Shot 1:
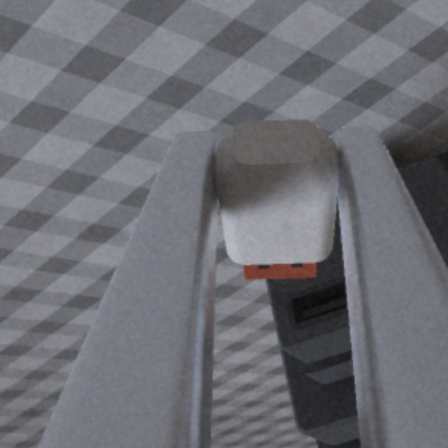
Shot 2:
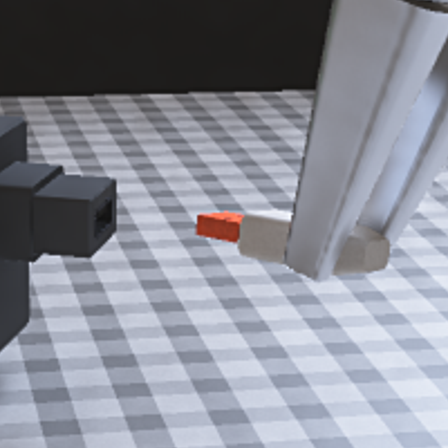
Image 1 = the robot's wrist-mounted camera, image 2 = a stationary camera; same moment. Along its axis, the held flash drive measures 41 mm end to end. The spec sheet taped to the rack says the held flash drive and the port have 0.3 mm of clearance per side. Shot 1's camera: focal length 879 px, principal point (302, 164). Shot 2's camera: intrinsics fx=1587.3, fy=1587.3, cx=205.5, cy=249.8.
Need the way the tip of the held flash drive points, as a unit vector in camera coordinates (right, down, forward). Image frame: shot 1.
[-0.01, 0.49, 0.87]
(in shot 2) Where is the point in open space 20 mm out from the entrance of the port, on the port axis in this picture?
(191, 224)
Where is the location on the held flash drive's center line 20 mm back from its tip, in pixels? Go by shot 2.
(289, 238)
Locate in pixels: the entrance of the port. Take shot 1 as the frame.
(323, 301)
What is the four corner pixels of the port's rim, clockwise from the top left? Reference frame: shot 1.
(290, 299), (350, 279), (356, 303), (295, 324)
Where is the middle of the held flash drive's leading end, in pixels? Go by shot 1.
(280, 266)
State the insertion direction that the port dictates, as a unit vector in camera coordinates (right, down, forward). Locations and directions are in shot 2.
[-0.98, -0.08, 0.20]
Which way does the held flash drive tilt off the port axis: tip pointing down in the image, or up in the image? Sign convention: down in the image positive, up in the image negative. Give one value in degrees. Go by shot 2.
-5
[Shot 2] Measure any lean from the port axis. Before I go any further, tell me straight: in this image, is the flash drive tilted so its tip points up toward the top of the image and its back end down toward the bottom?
Yes
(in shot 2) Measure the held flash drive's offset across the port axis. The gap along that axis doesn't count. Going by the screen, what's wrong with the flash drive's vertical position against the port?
It's high
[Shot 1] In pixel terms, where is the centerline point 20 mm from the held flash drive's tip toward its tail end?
(278, 214)
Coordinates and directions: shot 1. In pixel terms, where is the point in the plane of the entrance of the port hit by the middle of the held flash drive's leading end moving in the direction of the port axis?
(329, 304)
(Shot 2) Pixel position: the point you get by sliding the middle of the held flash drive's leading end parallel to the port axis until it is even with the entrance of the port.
(102, 214)
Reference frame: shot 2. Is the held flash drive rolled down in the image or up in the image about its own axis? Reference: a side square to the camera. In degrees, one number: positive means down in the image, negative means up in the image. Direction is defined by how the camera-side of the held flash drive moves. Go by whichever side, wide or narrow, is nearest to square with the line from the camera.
9
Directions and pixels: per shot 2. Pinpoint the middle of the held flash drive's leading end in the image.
(211, 223)
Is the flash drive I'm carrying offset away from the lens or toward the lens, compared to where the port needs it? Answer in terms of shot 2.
It's offset toward the lens.
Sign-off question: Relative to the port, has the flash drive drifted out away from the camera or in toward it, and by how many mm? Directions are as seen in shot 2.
In toward the camera, 1 mm
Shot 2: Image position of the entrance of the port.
(103, 217)
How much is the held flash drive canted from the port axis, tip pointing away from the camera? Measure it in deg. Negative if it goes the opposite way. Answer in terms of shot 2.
21
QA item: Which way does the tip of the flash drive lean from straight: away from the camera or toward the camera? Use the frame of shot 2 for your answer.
The tip leans 21° away from the camera.
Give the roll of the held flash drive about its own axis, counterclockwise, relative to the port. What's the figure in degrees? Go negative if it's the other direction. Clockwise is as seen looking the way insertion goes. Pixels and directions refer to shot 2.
-10
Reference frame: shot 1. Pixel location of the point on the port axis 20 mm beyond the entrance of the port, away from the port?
(284, 271)
